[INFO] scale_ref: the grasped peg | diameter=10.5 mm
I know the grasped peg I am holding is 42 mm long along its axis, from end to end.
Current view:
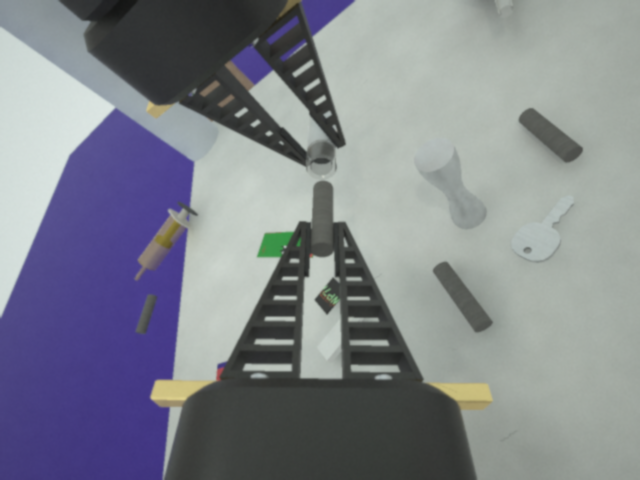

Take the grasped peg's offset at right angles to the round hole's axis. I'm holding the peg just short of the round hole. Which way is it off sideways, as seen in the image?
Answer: Right.
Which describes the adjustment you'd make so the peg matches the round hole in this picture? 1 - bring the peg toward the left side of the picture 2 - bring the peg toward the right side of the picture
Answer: 1
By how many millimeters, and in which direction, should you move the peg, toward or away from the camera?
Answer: 1.2 mm toward the camera
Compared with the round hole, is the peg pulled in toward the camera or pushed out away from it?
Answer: Pushed out
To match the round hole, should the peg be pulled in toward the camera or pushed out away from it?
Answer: Pulled in
